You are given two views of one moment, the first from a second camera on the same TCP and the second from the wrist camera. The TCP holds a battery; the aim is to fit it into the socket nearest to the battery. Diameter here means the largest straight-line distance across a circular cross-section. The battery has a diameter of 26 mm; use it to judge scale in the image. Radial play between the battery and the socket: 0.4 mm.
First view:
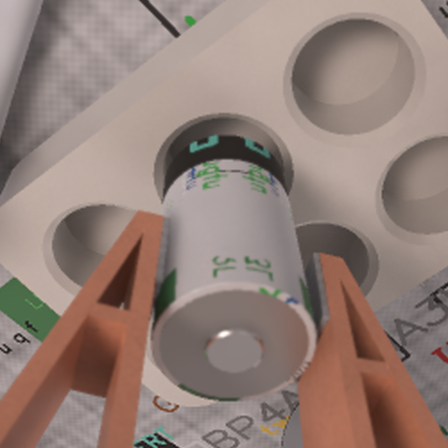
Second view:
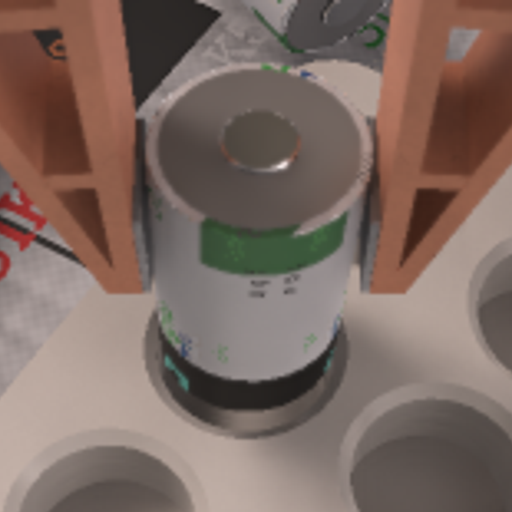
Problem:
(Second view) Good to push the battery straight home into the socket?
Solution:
Yes. It's lined up and straight, so slide it straight in.
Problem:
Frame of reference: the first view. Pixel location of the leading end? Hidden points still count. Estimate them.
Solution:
[224, 188]
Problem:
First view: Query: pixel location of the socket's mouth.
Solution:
[223, 176]
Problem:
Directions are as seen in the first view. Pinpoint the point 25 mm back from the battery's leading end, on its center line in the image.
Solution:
[228, 256]
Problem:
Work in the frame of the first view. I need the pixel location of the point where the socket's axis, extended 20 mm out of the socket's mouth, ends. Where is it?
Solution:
[225, 227]
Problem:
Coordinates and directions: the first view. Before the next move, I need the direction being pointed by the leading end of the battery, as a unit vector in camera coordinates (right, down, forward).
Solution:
[-0.04, -0.35, 0.94]
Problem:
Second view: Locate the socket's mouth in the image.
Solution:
[246, 346]
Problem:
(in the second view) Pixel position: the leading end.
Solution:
[247, 334]
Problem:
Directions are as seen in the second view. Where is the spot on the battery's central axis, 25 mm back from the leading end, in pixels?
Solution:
[252, 250]
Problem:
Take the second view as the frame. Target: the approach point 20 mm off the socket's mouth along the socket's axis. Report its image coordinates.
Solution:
[248, 286]
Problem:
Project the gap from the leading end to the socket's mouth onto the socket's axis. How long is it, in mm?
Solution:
5 mm
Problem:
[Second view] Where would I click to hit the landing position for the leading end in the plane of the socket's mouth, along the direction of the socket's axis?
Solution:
[246, 347]
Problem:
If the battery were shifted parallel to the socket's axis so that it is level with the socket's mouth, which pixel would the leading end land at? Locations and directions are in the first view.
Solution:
[224, 177]
